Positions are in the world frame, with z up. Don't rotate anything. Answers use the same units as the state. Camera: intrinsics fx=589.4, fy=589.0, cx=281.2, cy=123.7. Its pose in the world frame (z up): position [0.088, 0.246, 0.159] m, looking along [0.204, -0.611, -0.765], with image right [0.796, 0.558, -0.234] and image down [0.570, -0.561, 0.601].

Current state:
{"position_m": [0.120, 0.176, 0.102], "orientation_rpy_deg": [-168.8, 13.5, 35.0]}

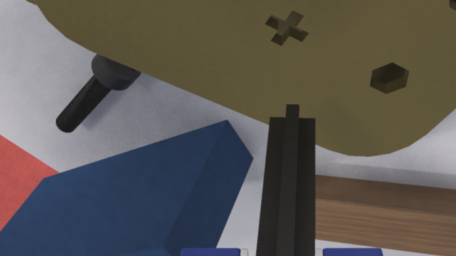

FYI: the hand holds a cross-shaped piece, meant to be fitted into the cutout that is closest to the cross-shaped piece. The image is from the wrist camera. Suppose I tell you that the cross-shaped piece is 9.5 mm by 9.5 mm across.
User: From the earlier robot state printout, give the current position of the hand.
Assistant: [0.120, 0.176, 0.102]
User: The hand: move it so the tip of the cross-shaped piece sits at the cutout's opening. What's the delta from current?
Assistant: [-0.011, 0.006, -0.019]
